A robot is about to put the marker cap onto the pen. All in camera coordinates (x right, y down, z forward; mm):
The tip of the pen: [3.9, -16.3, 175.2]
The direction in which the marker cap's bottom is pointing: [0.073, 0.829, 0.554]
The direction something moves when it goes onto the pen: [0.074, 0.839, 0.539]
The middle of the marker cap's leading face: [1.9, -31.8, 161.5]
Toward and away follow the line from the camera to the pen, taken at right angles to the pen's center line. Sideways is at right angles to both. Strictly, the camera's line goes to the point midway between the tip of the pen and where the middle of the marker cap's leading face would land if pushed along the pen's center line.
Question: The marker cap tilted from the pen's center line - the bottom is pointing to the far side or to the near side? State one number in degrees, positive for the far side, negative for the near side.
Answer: 1
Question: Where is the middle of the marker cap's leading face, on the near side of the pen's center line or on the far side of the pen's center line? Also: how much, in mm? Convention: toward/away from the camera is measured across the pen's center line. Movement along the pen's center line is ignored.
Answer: near side, 3 mm
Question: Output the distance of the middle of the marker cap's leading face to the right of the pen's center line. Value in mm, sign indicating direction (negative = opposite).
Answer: 0
